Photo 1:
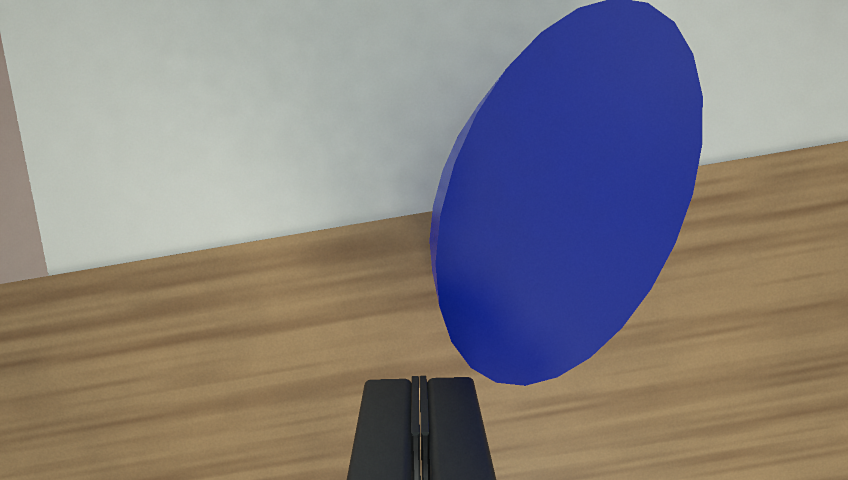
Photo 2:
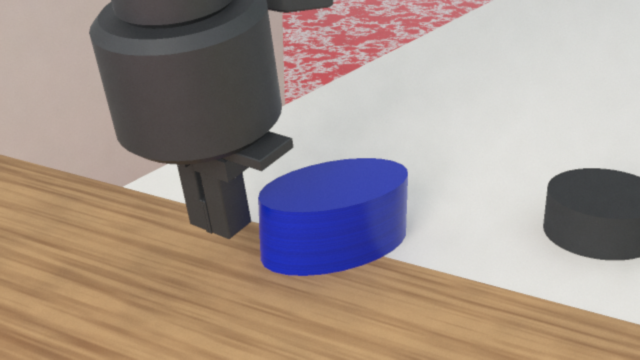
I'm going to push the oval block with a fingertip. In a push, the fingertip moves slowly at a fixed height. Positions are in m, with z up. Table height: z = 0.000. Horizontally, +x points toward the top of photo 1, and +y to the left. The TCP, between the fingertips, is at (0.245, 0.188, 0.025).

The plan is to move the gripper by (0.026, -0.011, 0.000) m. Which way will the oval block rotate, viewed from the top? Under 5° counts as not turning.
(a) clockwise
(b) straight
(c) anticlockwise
b
